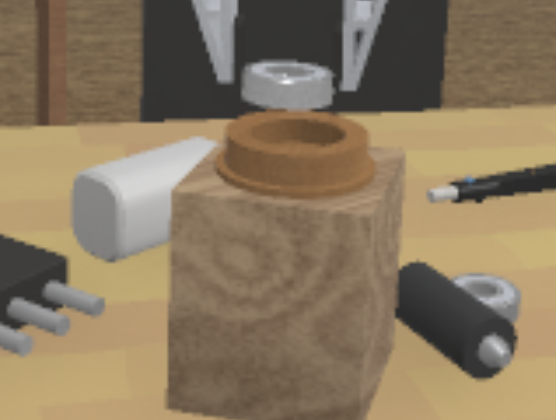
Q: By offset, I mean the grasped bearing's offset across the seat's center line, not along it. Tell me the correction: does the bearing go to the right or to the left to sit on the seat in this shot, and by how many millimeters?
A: To the right, 3 millimeters
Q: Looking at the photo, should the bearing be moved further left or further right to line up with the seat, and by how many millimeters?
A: Further right, 3 mm
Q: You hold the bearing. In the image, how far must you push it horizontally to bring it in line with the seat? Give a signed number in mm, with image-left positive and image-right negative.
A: -3 mm
